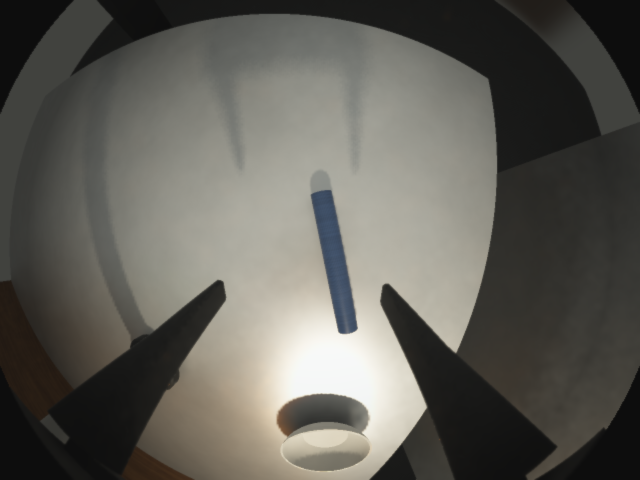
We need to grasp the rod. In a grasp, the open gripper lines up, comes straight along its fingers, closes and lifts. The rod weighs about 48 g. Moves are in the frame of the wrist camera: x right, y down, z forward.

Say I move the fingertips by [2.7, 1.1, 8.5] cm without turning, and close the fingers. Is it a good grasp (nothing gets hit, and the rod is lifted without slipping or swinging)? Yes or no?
Yes

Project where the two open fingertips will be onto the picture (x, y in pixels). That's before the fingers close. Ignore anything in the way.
[284, 282] and [382, 282]

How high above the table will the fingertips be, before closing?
0.6 cm

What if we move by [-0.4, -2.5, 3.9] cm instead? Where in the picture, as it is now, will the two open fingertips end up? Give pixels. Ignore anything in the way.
[238, 250] and [363, 252]

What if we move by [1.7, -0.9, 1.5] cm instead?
[254, 274] and [397, 275]

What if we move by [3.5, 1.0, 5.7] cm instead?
[288, 287] and [399, 287]

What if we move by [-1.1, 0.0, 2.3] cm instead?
[225, 282] and [358, 286]
